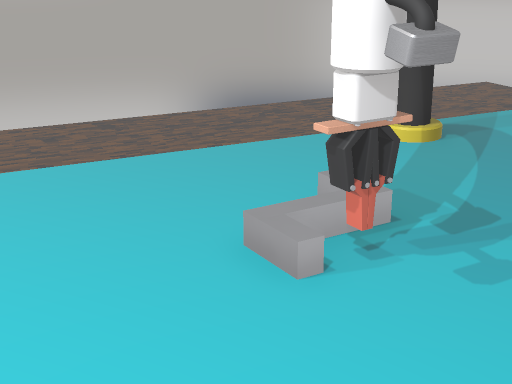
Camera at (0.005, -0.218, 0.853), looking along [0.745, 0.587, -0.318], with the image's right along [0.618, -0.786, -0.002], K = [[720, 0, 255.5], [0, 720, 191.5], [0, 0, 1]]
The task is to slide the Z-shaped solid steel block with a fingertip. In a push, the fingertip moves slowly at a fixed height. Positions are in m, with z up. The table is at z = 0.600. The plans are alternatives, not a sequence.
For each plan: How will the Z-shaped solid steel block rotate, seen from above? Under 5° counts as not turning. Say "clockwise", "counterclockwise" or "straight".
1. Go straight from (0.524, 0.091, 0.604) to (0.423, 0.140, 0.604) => clockwise
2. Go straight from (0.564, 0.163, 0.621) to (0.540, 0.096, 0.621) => clockwise
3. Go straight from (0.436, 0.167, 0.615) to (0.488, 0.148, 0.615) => straight
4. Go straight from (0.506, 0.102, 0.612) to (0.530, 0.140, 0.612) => clockwise
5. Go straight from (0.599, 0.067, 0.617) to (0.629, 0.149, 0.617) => counterclockwise
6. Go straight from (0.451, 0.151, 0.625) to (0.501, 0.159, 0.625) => clockwise
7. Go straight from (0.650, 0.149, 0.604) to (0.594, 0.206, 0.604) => counterclockwise
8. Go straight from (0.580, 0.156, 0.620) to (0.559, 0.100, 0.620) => clockwise
